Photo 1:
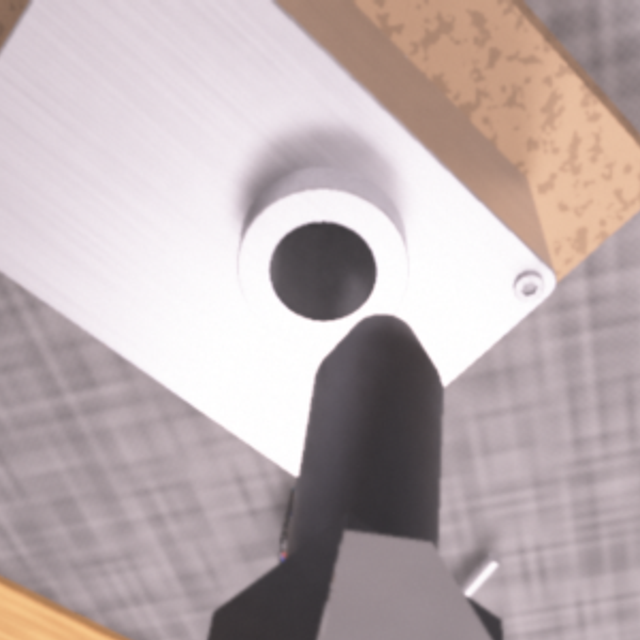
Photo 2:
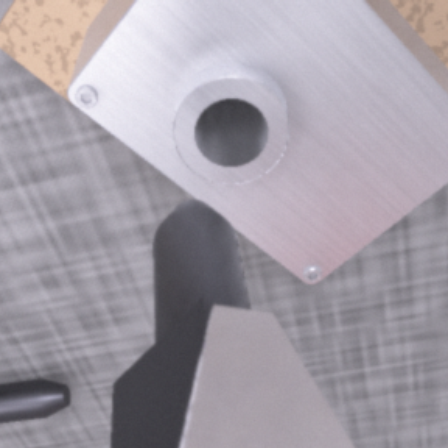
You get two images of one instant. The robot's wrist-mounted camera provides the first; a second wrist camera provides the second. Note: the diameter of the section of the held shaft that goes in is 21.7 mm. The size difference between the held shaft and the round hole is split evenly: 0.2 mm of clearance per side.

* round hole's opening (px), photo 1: (323, 273)
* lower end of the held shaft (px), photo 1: (382, 342)
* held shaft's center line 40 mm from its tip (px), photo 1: (366, 506)
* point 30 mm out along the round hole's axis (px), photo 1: (321, 356)
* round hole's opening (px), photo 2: (231, 134)
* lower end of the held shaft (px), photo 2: (192, 219)
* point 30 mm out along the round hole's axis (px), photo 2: (232, 190)
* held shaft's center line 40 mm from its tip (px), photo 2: (202, 311)
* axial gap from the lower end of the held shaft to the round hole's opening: 35.1 mm
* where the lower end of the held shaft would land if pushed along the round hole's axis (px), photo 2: (195, 152)
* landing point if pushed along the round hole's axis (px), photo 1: (377, 245)
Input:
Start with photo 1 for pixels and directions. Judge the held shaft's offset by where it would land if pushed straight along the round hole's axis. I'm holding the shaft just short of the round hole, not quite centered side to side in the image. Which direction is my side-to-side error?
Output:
Rightward.
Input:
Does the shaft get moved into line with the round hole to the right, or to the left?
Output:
left
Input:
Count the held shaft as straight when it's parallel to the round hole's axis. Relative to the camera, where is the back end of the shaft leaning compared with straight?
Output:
Away from the camera
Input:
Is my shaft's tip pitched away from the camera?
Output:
No.
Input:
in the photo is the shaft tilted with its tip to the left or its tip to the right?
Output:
right
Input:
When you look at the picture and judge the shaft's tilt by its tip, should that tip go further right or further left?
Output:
The tip should go further left.
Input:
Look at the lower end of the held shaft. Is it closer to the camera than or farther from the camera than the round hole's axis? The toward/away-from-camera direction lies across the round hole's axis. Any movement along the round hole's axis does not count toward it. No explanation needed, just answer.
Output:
closer
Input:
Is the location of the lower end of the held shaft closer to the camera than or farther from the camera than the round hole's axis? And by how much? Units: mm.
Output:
closer, 5.7 mm
